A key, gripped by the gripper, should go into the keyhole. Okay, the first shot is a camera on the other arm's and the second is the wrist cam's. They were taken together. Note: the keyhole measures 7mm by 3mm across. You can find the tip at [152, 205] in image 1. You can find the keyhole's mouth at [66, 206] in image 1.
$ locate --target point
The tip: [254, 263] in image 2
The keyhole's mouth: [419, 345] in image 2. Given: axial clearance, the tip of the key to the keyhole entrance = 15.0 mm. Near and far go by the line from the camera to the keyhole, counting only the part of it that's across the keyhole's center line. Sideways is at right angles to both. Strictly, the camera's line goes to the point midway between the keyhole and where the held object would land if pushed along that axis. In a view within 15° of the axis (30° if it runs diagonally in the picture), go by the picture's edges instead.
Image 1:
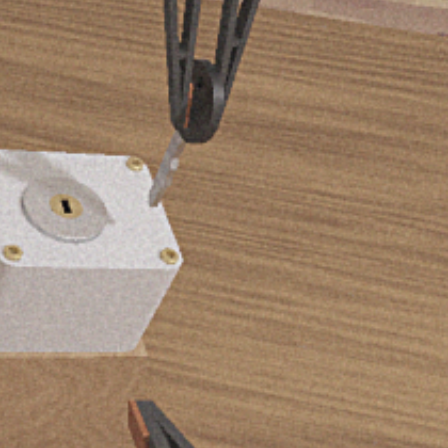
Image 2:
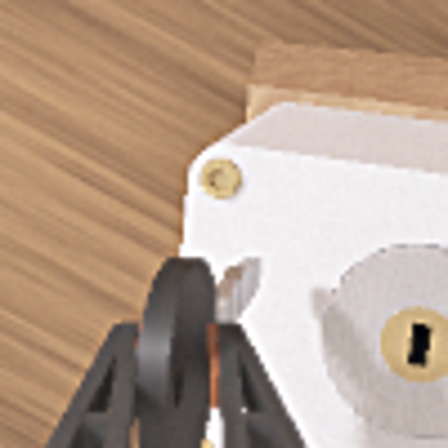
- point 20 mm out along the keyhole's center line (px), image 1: [82, 164]
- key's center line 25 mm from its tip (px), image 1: [176, 150]
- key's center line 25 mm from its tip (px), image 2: [216, 314]
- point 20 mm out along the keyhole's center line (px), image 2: [404, 388]
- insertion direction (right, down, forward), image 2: [0.28, -0.21, 0.94]
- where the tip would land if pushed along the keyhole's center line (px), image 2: [275, 239]
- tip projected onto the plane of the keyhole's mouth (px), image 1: [138, 235]
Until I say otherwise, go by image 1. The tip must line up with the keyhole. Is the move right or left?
left
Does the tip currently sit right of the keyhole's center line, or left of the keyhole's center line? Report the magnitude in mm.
27.9 mm right
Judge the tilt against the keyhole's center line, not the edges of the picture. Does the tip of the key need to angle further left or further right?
Further left
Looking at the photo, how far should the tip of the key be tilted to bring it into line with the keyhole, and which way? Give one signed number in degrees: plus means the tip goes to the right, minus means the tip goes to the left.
-2.1°
